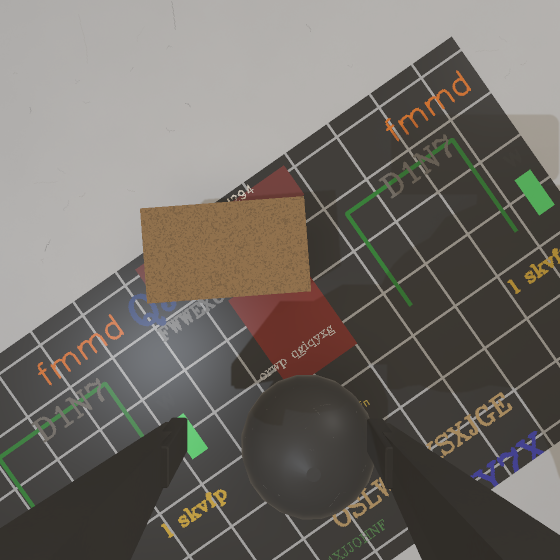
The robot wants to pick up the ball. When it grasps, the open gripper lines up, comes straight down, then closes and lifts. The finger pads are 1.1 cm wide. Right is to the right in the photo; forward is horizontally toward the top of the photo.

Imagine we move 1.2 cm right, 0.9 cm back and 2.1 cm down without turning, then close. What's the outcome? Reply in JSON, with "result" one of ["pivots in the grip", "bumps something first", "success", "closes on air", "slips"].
{"result": "success"}
